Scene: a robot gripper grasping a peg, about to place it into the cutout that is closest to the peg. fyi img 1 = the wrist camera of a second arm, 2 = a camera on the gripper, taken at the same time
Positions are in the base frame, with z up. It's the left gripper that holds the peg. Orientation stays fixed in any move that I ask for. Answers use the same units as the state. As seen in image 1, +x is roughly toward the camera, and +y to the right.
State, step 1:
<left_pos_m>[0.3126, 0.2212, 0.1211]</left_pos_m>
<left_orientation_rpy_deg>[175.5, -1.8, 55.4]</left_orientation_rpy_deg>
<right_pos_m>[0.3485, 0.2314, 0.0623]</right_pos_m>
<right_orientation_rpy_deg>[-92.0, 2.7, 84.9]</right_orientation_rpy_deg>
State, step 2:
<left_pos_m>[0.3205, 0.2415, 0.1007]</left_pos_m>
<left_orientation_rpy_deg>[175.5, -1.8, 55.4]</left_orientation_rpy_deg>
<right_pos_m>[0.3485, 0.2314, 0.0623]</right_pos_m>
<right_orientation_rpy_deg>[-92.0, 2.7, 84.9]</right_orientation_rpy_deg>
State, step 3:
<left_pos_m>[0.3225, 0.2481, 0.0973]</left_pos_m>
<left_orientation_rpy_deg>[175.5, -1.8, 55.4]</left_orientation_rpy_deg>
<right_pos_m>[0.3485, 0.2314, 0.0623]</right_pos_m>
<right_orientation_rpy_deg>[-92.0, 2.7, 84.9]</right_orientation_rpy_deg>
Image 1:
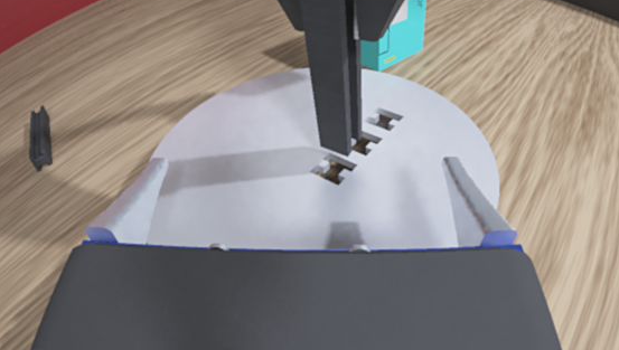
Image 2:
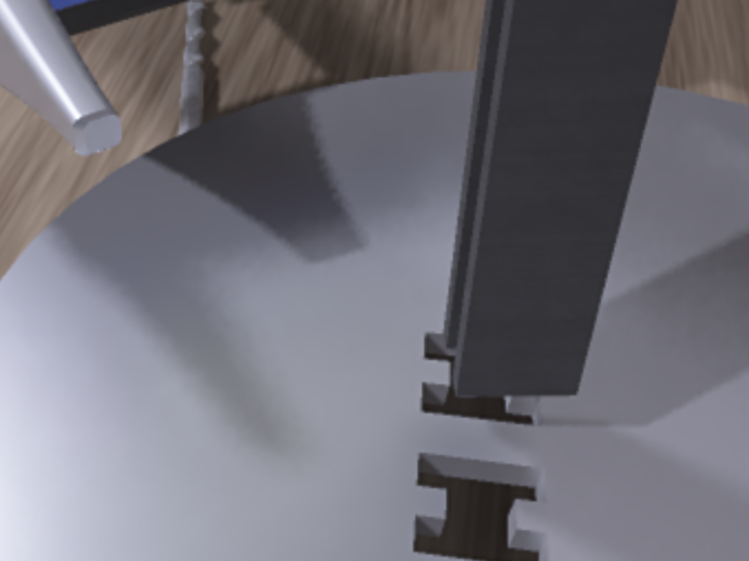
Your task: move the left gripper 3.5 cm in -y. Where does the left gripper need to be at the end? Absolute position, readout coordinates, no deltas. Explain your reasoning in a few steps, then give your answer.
Now at [0.3225, 0.2481, 0.0973]
Move by [0.0000, -0.0350, 0.0000]
x: 0.3225 + 0.0000 = 0.3225
y: 0.2481 - 0.0350 = 0.2131
z: 0.0973 + 0.0000 = 0.0973
So: [0.3225, 0.2131, 0.0973]
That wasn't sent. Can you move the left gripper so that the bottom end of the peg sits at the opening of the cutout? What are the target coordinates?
[0.3292, 0.2434, 0.0871]
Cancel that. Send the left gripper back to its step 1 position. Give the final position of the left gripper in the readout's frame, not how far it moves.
[0.3126, 0.2212, 0.1211]
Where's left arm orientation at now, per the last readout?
[175.5, -1.8, 55.4]
